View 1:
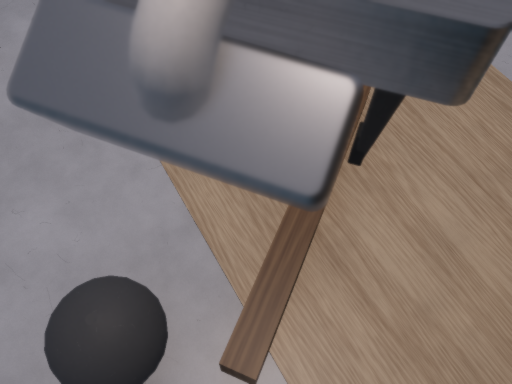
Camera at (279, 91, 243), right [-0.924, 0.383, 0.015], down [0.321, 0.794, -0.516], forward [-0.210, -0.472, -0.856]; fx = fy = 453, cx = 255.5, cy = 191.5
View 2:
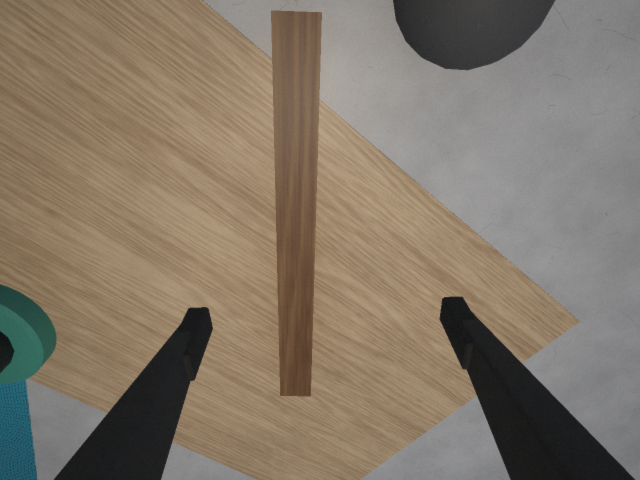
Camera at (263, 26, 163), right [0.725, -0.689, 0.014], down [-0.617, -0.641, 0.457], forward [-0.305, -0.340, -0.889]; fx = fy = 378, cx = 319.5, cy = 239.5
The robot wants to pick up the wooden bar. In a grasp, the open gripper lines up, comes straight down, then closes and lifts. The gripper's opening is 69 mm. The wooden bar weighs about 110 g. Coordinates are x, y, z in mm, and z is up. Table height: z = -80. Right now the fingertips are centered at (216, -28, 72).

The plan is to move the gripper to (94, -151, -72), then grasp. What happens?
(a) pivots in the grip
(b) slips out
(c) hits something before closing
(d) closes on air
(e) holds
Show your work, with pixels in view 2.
Open fingertips: (274, 371) and (355, 367)
Their height above the table: 8 mm
Way in: clear.
The fingers overlap it by 19 mm from their tips.
Width at the pads: 25 mm
Once gripped, the pads press on it head-on.
Weight: about 110 g
Center of mass: (296, 242), 125 mm horizontally from the middle of where it's gripped
The pads can hold that.
Answer: e

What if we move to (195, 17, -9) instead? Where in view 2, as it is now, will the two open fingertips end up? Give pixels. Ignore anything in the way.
(149, 176) and (296, 170)

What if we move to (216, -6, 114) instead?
(59, 394) and (437, 379)

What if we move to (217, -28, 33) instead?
(236, 253) and (412, 245)
